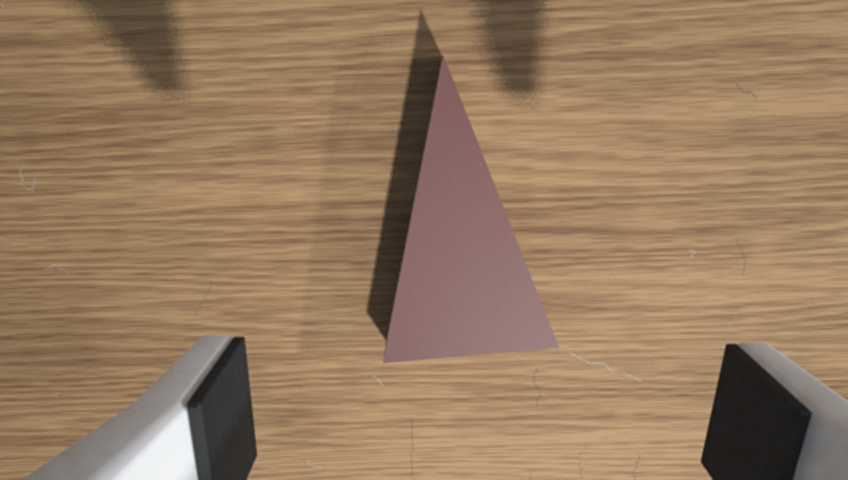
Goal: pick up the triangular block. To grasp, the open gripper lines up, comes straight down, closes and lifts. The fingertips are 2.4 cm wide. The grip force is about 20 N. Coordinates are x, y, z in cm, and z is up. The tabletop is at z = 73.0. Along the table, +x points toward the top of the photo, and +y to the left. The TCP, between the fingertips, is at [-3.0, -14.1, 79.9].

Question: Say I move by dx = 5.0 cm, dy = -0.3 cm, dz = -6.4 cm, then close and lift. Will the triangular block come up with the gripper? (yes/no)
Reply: yes
